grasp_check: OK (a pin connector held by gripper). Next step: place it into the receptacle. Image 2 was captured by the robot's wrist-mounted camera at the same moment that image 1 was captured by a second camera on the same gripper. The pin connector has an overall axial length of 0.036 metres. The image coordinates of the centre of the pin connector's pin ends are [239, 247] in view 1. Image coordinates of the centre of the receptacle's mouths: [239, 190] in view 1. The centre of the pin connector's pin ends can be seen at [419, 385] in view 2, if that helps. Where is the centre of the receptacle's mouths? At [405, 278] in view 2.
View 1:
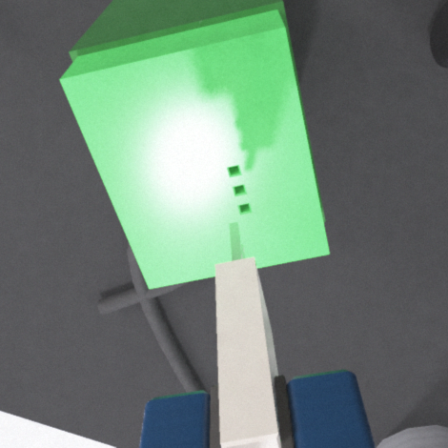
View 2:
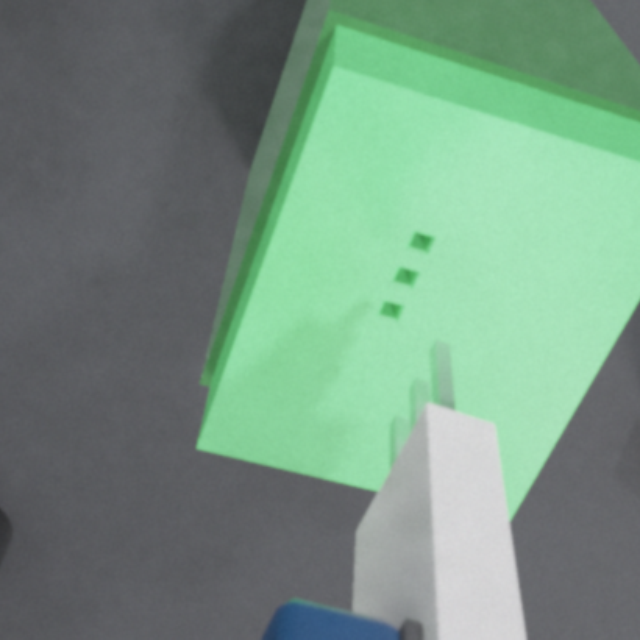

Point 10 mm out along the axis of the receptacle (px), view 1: [241, 222]
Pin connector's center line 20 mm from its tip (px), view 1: [249, 351]
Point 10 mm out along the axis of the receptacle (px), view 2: [409, 337]
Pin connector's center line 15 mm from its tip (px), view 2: [424, 519]
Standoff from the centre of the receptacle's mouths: 16.5 mm
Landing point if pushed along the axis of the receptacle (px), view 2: [410, 280]
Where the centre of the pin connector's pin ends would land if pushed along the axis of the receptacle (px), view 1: [236, 190]

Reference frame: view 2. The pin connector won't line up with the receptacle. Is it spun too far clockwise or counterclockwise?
It's spun 2° too far clockwise.

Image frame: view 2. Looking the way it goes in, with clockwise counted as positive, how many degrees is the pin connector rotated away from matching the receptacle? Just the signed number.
+2

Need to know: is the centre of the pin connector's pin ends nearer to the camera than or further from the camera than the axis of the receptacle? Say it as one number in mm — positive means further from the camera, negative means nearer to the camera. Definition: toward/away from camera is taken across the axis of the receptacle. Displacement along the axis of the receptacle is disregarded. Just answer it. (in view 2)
0.4

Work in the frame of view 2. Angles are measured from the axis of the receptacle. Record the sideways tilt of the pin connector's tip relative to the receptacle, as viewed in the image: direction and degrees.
Right, 2°

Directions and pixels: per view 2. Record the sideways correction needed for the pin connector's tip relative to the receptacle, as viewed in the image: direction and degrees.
Left, 2°
